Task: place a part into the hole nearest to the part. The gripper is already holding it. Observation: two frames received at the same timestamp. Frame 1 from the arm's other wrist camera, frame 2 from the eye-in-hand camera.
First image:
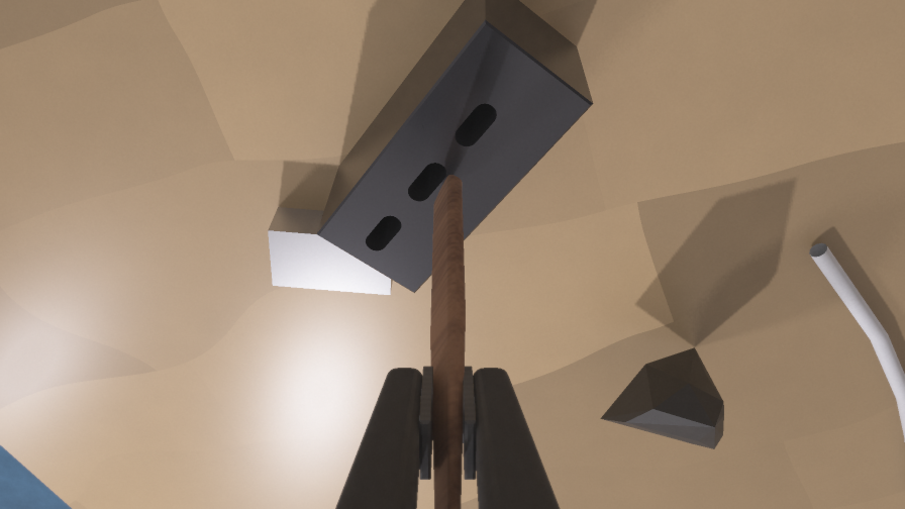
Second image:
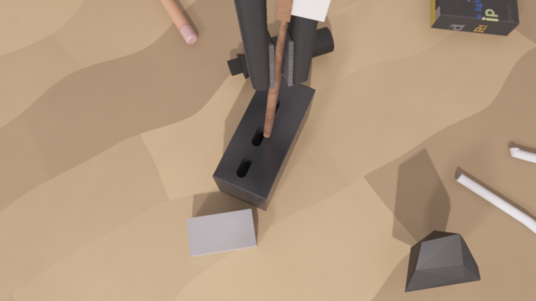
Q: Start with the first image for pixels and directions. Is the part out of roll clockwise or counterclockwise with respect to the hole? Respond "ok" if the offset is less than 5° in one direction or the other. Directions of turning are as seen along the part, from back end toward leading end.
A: Counterclockwise

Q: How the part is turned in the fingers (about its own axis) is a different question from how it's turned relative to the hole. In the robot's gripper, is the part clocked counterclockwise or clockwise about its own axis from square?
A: Clockwise

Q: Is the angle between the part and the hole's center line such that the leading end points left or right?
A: Left

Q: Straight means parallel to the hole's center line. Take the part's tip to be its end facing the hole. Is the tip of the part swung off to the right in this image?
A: No.

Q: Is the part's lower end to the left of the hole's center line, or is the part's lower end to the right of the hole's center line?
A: Right

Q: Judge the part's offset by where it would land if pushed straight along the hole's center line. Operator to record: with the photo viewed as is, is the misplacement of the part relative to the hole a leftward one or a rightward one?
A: Rightward

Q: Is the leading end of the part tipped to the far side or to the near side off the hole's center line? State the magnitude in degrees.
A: 1° to the near side

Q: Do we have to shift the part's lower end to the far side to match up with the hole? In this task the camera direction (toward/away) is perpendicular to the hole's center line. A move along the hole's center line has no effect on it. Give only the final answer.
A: Yes

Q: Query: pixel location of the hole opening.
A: [427, 182]

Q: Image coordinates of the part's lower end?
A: [447, 185]

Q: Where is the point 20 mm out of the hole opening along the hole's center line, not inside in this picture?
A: [421, 229]

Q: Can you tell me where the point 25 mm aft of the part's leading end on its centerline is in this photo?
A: [447, 248]

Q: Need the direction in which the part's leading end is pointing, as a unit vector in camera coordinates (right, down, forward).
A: [0.00, -0.60, 0.80]

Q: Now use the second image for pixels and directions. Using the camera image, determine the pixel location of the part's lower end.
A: [267, 131]

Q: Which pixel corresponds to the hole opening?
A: [259, 136]

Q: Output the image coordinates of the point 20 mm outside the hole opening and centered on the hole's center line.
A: [258, 121]

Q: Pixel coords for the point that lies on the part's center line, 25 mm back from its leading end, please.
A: [270, 112]

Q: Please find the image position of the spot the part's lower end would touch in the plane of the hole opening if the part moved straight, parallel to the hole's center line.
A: [267, 133]

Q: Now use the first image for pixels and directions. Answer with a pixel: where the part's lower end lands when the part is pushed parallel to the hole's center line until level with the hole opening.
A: [448, 179]

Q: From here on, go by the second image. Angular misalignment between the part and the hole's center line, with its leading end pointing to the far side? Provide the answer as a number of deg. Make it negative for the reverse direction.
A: +1
